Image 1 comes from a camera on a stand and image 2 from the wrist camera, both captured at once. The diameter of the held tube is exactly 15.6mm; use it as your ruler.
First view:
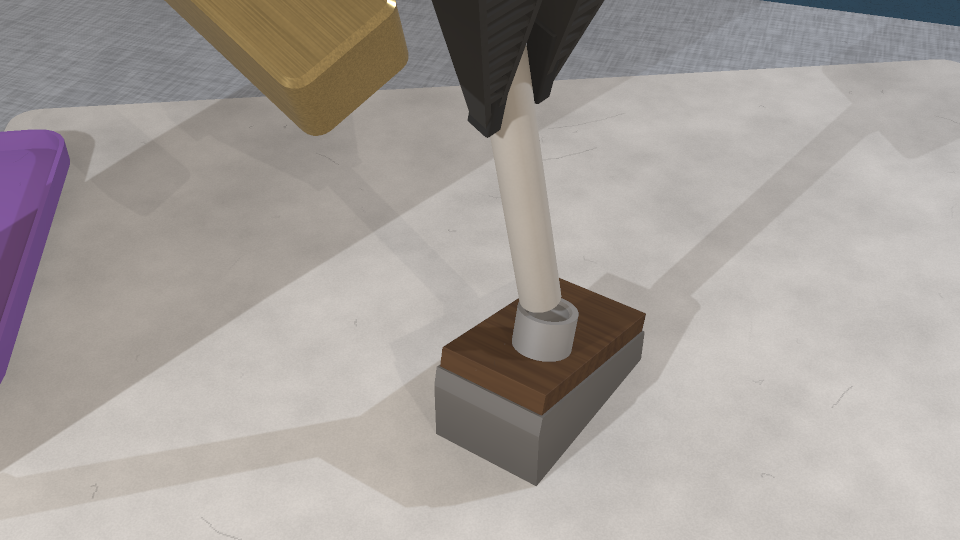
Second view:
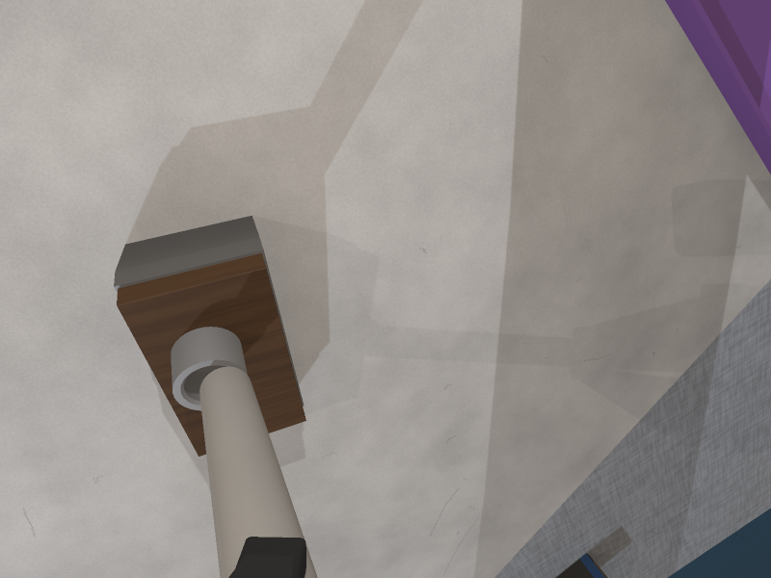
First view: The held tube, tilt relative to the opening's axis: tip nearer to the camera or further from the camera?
further
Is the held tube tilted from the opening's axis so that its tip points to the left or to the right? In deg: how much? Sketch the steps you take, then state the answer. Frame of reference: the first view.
Tip at (540, 297)
50 mm back along its center line: (523, 191)
If it were straight, that would be at (562, 172)
The difference has a component of 34.3 px to the left
At about 2.93 px/mm, that's 34.3 / 2.93 = 11.7 mm
Its rear end leans asin(11.7 / 50) = 14° that way, so its tip points to the right
=> 14° right
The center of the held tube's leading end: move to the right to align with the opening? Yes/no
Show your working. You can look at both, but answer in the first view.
Tip at (540, 297), opening at (548, 309)
Gap along the axis ≈ 3.1 mm
Pushed straight in, it lands at (538, 304)
Its miss has a component of 9.9 px to the left
Scale that way ≈ 2.71 px/mm
Offset = 9.9 / 2.71 = 3.7 mm
=> yes
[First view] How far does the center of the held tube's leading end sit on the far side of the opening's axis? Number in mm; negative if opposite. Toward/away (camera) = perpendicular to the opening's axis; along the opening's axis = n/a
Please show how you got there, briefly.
The first view: tip at (540, 297), opening at (548, 309)
The second view: tip at (226, 389), opening at (211, 386)
Let g be the gap along the axis, d the offset away from the first view's camera, and s the offset to the right in the first view
s ≈ -3.6 mm
In the first view it looks 3.7 mm out along the axis: 0.88 g + 0.48 d = 3.7
In the second view it looks 4.2 mm across the axis (right is positive): 0.59 d - 0.8 s = 4.2
Solving: g = 3.0 mm, d = 2.2 mm
=> 2.2
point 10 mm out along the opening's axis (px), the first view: (552, 285)
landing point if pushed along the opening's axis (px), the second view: (225, 382)
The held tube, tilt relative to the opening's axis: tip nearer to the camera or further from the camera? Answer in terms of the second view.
further
